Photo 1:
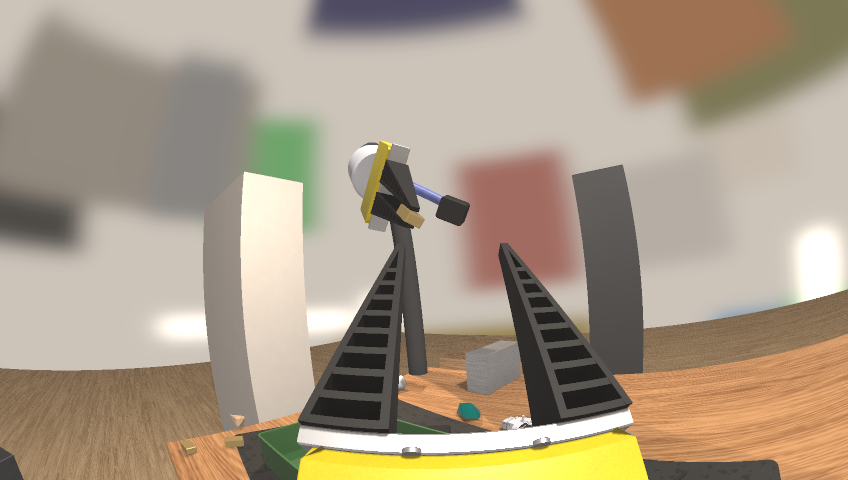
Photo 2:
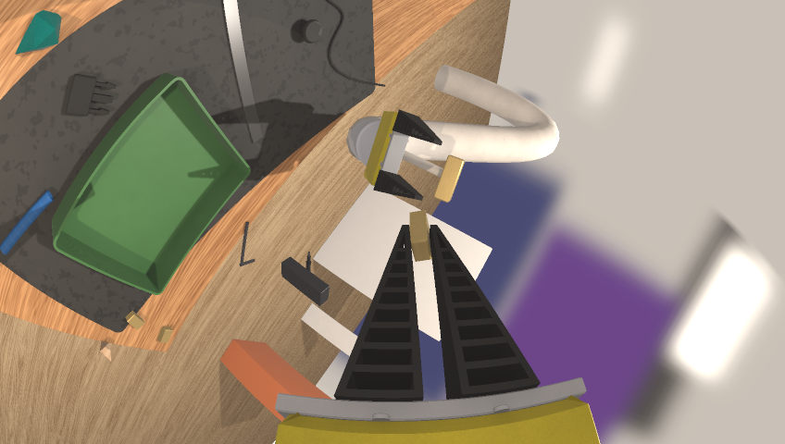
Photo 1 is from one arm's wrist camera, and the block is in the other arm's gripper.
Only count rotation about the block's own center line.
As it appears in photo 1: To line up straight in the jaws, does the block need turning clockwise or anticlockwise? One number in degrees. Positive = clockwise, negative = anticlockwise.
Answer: -14
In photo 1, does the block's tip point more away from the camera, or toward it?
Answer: toward
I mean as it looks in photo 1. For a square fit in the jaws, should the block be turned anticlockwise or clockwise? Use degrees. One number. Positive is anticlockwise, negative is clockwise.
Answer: 14
